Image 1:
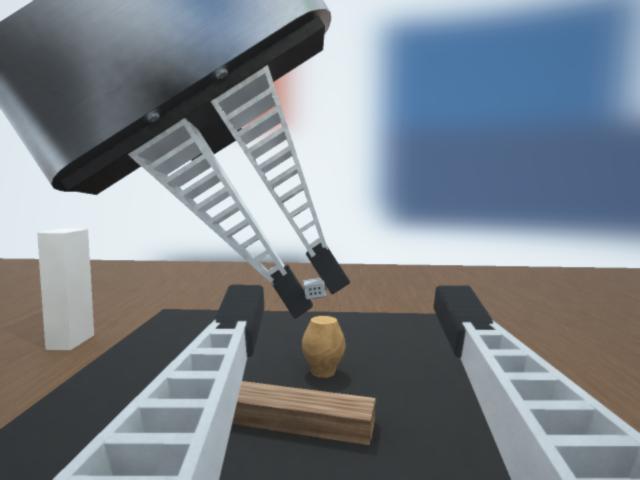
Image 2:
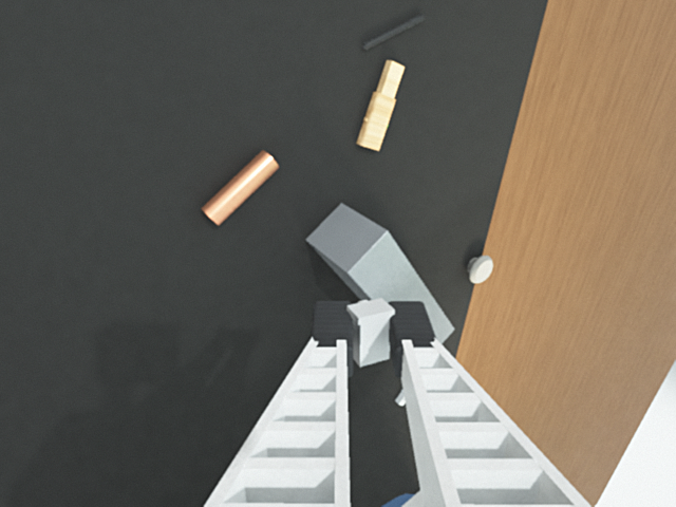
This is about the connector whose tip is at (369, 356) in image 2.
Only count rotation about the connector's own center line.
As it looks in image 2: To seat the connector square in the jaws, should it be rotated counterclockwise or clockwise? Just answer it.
clockwise
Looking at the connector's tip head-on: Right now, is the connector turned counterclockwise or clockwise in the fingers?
clockwise
